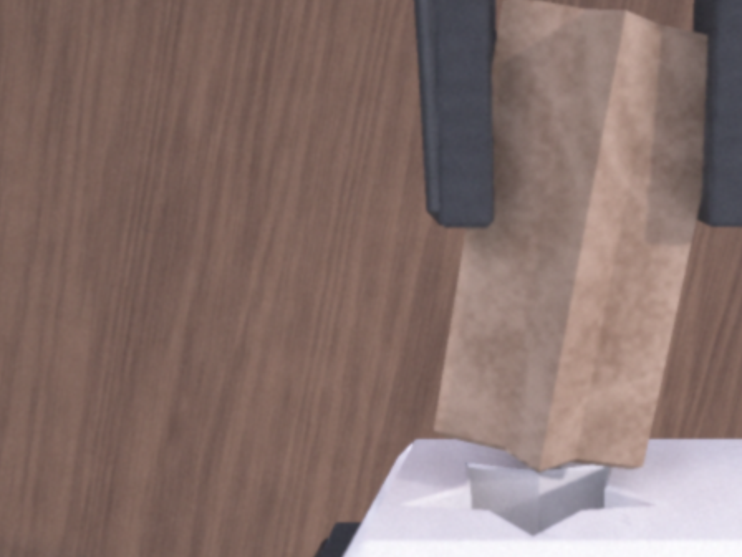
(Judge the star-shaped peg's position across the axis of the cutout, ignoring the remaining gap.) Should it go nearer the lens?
Yes
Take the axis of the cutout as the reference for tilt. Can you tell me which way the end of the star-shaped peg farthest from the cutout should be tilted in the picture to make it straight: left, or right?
Left
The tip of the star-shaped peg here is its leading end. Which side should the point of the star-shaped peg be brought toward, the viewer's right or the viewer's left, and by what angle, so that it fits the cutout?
The viewer's right, 11°
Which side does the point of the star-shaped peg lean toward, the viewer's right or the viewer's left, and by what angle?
The viewer's left, 11°
